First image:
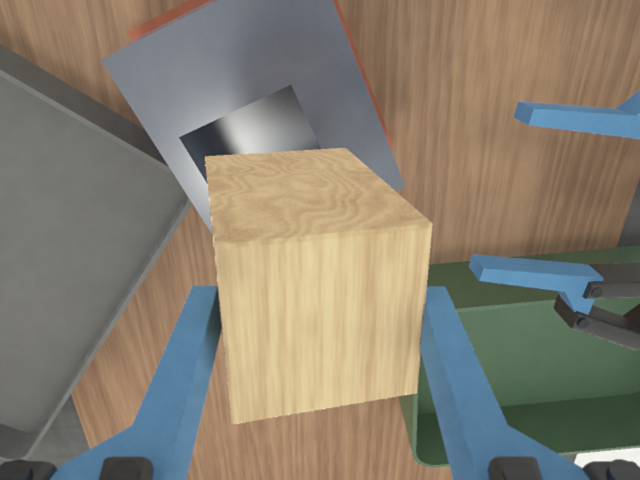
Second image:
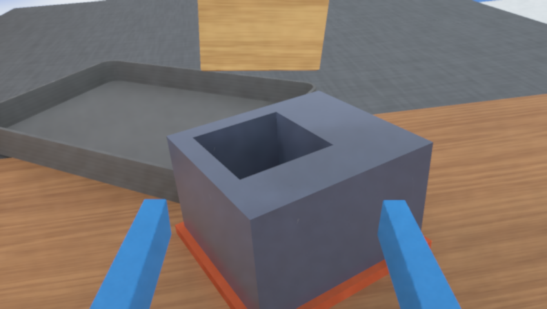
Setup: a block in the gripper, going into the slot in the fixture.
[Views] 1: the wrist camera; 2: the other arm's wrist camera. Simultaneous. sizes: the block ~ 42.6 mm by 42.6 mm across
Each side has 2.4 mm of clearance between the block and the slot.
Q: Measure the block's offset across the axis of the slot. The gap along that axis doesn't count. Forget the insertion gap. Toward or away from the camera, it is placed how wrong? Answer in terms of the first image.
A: Too much toward the camera

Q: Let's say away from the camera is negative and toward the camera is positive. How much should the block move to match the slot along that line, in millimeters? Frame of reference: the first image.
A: -1 mm

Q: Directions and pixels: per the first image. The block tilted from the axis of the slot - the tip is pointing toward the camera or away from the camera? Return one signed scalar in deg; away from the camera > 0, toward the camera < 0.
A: 7

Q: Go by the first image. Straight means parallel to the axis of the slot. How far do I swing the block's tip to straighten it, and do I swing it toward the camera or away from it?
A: 7°, toward the camera

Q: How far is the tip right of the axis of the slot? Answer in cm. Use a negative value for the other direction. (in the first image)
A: 0.7

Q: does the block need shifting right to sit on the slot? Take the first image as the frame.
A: no

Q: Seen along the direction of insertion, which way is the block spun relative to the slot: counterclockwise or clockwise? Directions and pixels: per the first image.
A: It's spun clockwise.

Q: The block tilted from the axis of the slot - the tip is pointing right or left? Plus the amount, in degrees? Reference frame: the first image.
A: 9° left

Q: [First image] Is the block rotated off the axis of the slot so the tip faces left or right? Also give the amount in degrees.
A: 9° left
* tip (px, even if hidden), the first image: (279, 217)
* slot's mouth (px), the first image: (262, 165)
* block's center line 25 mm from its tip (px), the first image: (293, 249)
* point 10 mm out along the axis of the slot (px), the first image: (261, 175)
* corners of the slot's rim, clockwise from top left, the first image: (178, 137), (291, 84), (340, 191), (238, 235)
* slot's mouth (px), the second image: (260, 141)
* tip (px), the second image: (255, 46)
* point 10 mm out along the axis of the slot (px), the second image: (258, 121)
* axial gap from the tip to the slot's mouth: 4.6 cm
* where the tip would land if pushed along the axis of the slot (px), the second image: (263, 148)
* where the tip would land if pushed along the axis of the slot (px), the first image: (280, 164)

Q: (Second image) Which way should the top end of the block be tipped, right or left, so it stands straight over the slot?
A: It should be tipped left.

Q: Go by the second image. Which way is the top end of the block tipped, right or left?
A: It's tipped right.
